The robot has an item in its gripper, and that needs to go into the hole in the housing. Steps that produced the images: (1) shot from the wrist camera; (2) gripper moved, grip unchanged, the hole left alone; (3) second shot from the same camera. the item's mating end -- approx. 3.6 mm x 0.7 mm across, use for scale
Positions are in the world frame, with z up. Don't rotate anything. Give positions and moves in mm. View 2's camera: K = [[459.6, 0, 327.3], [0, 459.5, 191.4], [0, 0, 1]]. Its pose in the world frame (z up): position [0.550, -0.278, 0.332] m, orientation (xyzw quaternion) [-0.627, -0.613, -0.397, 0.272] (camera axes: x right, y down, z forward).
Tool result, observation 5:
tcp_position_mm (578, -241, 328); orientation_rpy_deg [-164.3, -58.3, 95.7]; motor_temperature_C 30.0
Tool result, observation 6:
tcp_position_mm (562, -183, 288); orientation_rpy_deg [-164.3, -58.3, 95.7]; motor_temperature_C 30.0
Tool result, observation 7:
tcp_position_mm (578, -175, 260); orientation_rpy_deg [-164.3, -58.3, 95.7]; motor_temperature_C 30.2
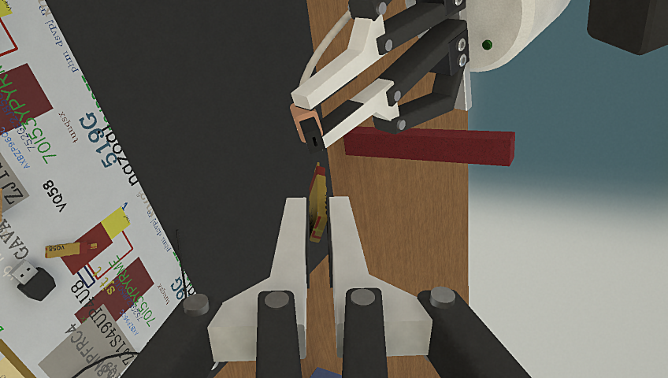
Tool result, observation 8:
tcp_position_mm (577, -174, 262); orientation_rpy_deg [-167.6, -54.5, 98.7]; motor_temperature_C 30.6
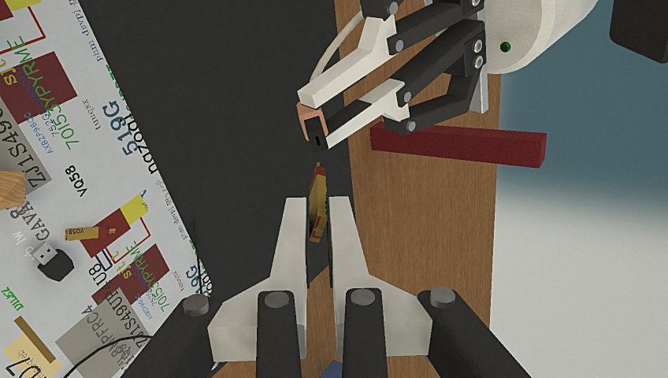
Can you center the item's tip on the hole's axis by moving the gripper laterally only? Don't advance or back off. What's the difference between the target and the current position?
(-1, 1, 2)
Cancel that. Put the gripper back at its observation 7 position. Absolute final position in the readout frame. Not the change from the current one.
(578, -175, 260)
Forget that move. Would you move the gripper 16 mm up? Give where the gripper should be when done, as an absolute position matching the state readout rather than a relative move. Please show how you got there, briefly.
Now at (577, -174, 262)
Move by (0, 0, 16)
x: 577 + 0 = 577
y: -174 + 0 = -174
z: 262 + 16 = 278
=> (577, -174, 278)
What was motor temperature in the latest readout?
30.6 C
